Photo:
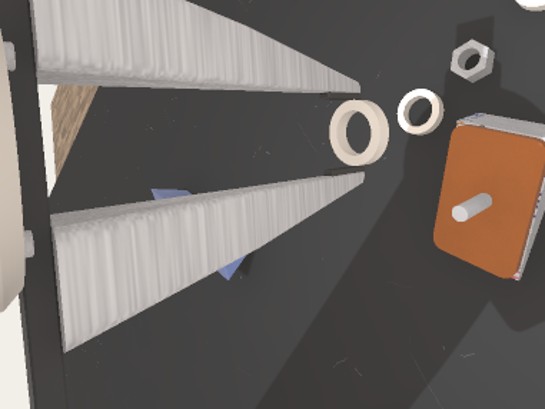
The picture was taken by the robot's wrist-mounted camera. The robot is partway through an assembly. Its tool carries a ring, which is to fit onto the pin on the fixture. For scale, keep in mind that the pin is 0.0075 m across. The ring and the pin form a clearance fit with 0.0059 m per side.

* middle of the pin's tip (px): [459, 213]
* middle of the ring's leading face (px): [362, 132]
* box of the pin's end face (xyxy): [451, 205, 467, 221]
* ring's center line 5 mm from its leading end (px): [355, 133]
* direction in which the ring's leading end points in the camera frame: [0.75, -0.08, 0.65]
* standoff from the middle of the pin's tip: 32.4 mm
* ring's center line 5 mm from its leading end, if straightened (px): [355, 134]
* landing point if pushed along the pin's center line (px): [404, 124]
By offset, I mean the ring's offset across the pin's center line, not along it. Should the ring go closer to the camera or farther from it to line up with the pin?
Closer
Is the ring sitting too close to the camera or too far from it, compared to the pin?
Too far
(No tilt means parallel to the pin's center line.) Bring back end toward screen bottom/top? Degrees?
Toward screen bottom, 5°
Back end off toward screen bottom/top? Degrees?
Toward screen top, 5°
